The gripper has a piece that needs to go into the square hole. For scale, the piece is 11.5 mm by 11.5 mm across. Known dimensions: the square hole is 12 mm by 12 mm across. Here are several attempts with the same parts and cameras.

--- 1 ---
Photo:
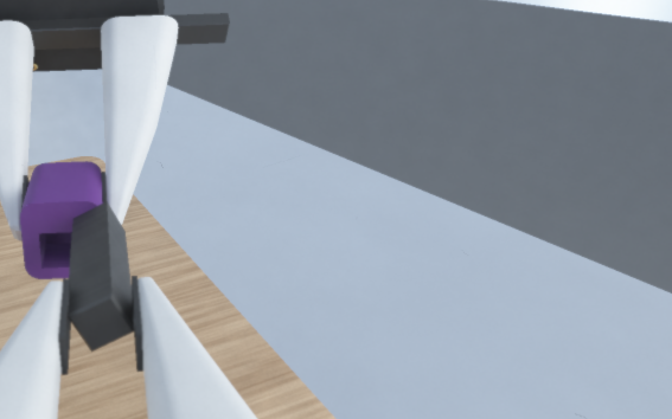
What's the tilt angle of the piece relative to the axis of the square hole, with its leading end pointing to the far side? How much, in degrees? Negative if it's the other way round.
0
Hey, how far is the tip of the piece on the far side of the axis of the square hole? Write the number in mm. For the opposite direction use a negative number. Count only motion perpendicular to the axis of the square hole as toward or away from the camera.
-10
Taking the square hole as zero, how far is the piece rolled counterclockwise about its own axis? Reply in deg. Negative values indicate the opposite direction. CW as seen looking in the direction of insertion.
+26
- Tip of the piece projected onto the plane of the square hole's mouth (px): (99, 223)

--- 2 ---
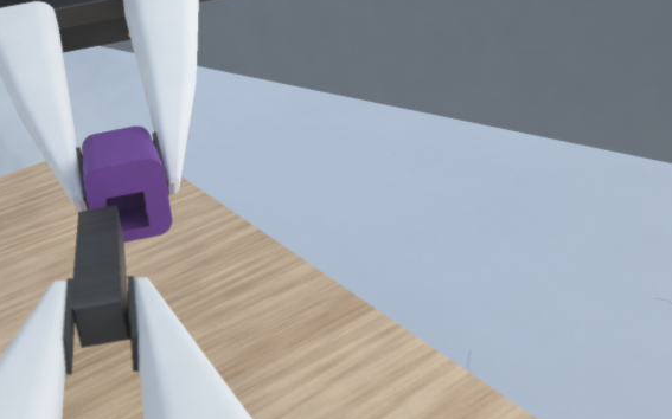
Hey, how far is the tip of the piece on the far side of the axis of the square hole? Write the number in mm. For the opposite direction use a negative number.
+1
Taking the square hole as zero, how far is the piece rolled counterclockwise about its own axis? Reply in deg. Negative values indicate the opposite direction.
+1
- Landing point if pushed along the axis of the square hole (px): (100, 219)

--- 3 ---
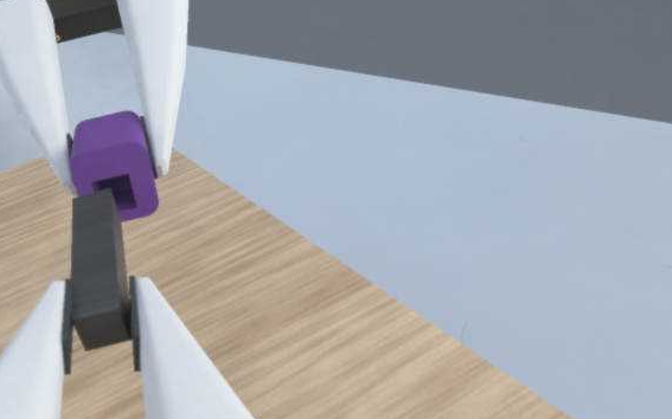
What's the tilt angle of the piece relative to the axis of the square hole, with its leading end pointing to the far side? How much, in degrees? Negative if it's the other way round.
-8
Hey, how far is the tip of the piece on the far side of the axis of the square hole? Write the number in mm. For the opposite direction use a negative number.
-1
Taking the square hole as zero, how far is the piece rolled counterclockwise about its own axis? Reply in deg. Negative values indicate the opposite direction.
+3
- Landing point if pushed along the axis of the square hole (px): (97, 192)

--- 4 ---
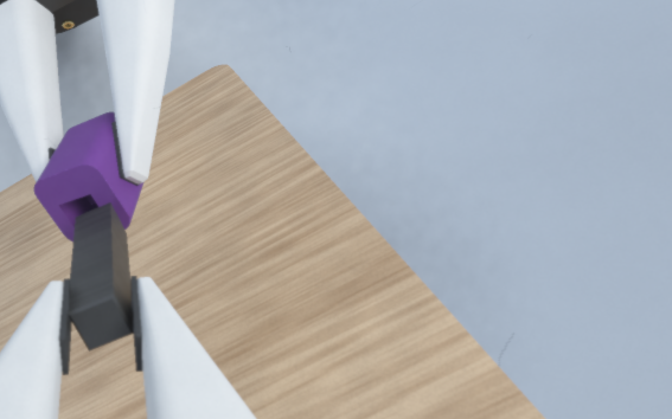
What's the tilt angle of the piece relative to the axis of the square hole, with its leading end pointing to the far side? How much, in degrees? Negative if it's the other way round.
+17
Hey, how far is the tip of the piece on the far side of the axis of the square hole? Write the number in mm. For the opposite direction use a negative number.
-3
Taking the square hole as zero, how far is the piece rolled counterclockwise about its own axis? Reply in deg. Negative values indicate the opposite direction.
-5
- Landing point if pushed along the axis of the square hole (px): (105, 214)

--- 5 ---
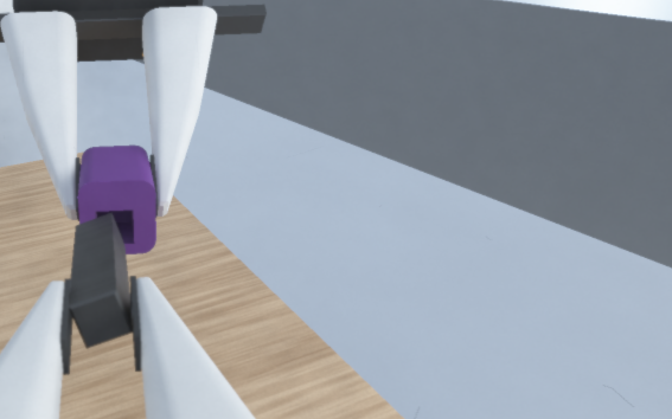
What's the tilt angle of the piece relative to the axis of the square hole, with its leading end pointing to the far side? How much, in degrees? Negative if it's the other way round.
+5
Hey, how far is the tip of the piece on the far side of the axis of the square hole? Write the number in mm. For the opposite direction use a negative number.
-3
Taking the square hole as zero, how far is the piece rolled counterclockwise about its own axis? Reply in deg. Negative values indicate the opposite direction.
+18
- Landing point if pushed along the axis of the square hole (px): (100, 219)

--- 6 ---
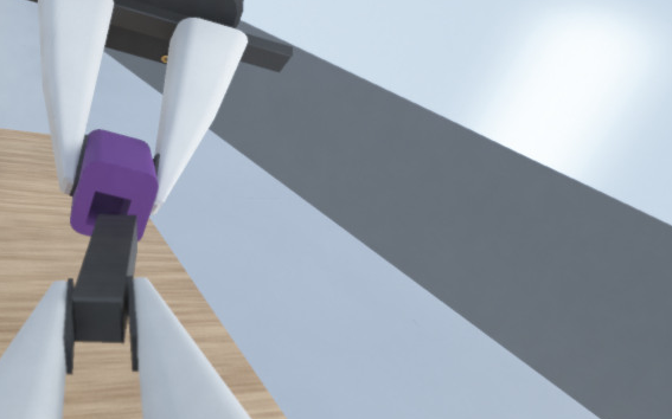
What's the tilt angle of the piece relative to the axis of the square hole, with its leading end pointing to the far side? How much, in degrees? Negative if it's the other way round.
+4
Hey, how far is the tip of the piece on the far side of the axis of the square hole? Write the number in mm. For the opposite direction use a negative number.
+1
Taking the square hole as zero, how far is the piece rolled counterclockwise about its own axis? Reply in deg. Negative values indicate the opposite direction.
+18
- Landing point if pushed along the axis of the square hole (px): (117, 213)

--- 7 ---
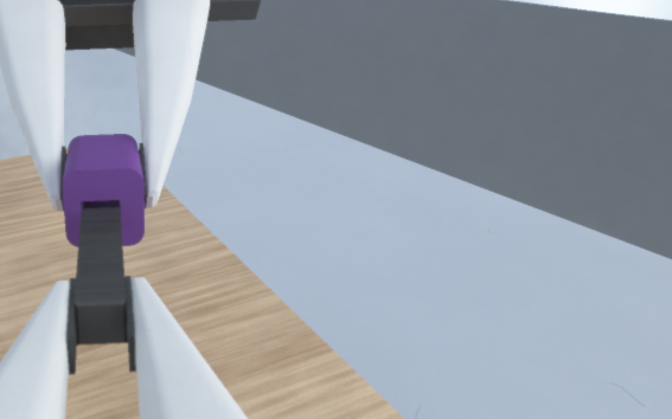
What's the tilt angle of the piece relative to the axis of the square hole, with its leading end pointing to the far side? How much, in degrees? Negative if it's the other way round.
0
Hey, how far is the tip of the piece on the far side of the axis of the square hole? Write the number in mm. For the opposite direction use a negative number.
0
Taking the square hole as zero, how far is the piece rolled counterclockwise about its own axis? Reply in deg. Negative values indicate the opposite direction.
0
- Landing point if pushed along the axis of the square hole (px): (101, 218)

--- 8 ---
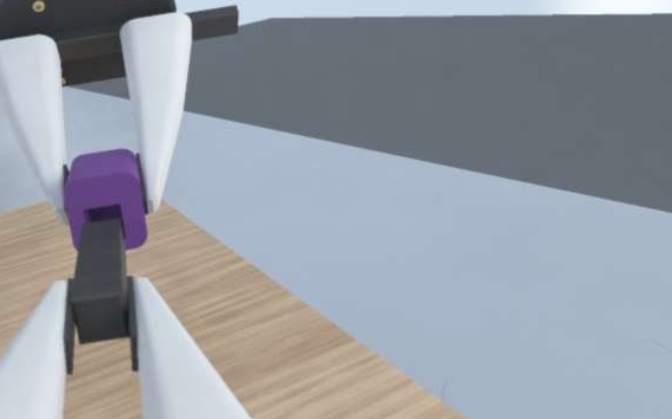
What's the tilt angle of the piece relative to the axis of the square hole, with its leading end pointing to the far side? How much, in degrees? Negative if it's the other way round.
0
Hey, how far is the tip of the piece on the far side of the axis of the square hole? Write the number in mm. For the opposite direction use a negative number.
0
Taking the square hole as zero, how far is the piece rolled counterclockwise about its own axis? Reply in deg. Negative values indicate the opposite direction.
0
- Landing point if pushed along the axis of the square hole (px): (104, 223)
